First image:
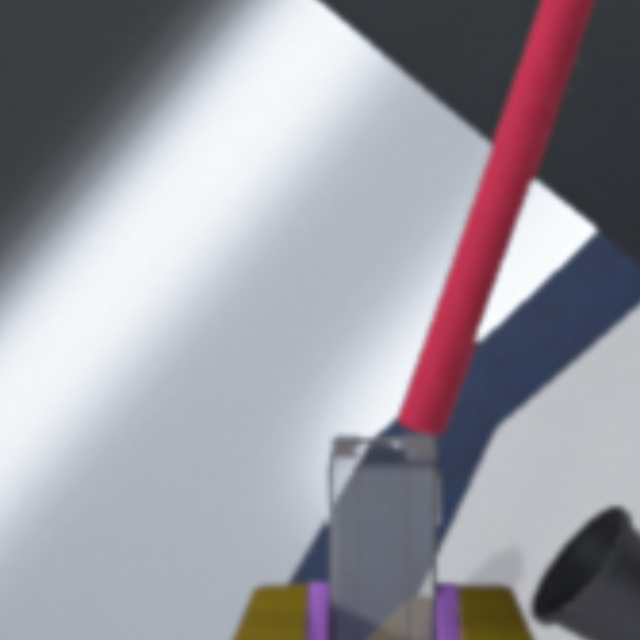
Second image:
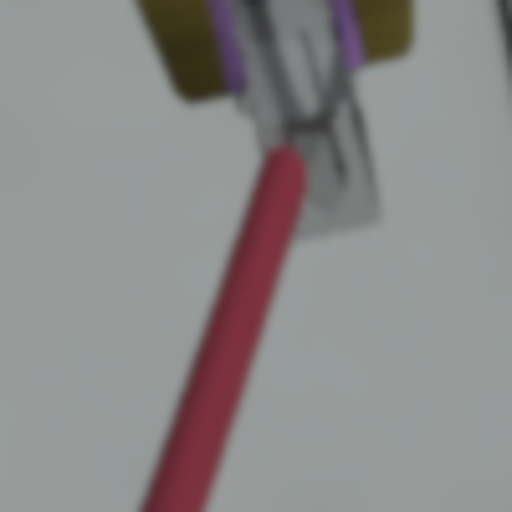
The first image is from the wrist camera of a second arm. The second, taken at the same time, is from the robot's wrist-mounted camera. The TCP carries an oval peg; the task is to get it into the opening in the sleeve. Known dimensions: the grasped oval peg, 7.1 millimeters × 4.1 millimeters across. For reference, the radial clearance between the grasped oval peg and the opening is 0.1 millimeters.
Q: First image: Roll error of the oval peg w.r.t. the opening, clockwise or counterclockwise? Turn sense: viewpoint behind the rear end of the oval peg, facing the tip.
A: clockwise
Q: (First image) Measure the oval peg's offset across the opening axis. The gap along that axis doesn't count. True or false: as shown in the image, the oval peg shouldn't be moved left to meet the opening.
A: False
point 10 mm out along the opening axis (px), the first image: (383, 336)
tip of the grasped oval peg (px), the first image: (419, 426)
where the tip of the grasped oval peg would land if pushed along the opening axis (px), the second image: (280, 159)
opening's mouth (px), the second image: (320, 177)
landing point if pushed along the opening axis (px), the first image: (418, 459)
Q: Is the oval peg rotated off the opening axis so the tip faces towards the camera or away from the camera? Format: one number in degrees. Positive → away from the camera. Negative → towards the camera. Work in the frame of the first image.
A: -7
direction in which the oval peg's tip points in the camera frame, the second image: [0.28, -0.50, 0.82]
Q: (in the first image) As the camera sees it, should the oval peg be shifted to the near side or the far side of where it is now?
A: the far side
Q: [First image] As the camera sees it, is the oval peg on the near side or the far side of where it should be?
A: the near side
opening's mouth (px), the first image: (383, 452)
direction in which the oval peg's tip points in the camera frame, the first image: [-0.34, 0.93, -0.17]
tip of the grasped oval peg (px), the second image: (284, 176)
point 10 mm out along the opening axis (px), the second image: (336, 241)
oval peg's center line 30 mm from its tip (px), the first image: (539, 85)
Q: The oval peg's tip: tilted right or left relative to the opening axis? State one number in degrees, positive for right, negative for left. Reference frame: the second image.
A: 20
